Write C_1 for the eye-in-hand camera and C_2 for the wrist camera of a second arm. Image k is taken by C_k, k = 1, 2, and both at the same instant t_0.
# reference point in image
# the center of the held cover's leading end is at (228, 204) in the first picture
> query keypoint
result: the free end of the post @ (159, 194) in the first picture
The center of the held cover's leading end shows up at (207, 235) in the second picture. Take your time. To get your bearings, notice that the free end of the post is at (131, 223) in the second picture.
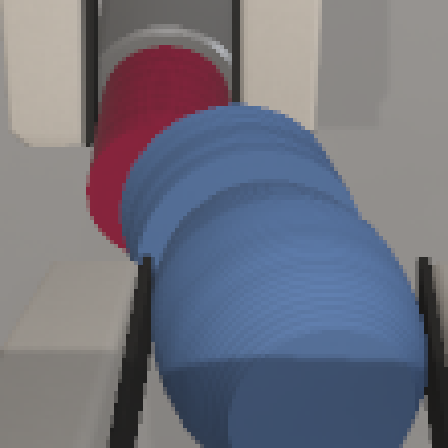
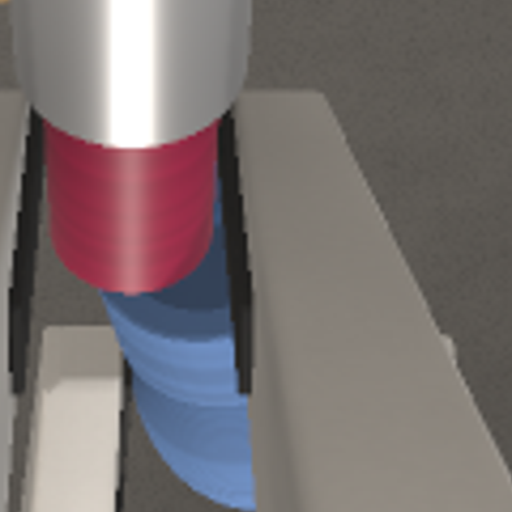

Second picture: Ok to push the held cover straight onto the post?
No. Swing the held cover's tail end 11 degrees left, pivoting on its leading end. Shift the held cover 6 mm left. Then push it straight on.
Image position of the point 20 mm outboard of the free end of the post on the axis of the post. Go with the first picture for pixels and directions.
(151, 302)
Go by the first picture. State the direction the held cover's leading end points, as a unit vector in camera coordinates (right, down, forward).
[-0.22, -0.35, 0.91]
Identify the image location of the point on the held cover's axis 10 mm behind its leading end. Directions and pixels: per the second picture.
(225, 300)
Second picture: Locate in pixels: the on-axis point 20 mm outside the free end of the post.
(131, 353)
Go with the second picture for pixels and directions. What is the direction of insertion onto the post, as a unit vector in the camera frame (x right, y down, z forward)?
[0.00, -0.71, -0.70]
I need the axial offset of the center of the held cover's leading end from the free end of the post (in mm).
2 mm
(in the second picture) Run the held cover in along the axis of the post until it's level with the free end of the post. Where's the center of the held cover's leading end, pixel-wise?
(208, 221)
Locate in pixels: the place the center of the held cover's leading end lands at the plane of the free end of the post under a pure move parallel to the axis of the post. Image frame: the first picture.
(228, 195)
